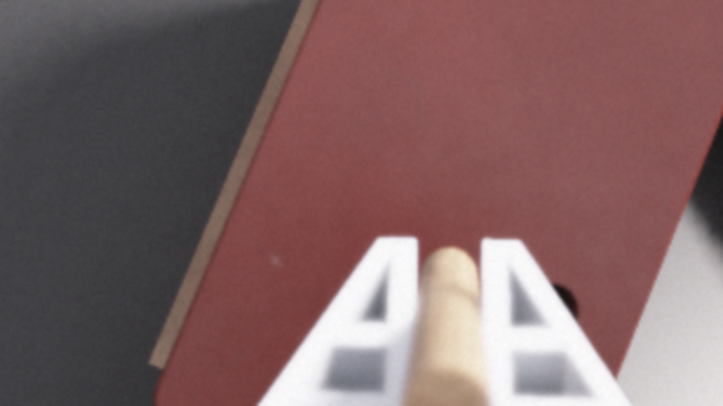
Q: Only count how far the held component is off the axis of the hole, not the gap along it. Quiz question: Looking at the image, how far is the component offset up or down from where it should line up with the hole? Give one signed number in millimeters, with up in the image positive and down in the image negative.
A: +6.2 mm

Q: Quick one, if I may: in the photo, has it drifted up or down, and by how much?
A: Up, 6.2 mm

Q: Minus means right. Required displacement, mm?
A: -12.8 mm

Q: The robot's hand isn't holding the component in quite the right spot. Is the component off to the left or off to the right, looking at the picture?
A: It's off to the left.

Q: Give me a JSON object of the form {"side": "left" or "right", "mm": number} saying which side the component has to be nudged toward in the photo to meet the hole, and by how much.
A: {"side": "right", "mm": 12.8}

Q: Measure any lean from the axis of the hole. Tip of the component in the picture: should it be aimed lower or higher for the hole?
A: higher

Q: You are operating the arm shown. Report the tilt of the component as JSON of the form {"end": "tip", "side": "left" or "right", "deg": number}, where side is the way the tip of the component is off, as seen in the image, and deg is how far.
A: {"end": "tip", "side": "right", "deg": 4}
